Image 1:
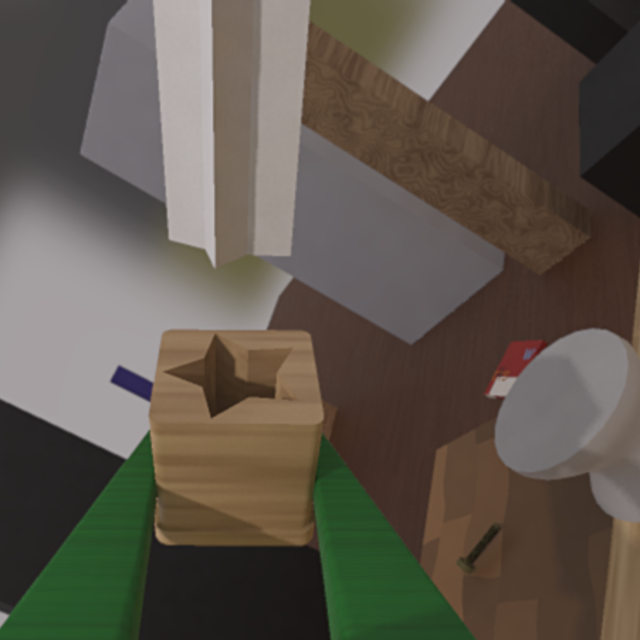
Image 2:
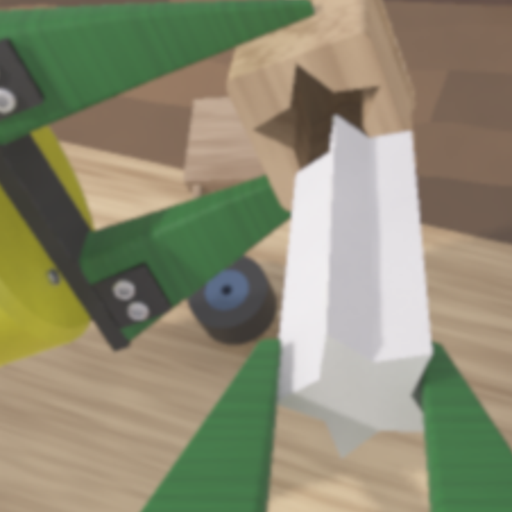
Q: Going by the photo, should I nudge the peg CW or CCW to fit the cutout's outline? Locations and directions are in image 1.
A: Nudge it 2° CW.
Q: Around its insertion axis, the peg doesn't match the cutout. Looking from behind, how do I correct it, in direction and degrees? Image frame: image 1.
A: Clockwise by 2°
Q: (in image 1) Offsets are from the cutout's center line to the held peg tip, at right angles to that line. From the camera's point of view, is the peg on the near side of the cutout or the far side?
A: The far side.
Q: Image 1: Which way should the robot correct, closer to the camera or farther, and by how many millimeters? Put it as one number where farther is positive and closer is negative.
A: -9.7 mm
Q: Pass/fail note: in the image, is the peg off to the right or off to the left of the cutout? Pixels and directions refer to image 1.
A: Off to the left
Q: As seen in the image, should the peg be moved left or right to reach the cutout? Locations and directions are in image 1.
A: Right
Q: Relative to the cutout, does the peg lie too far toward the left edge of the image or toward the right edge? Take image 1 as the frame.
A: It lies too far toward the left edge.
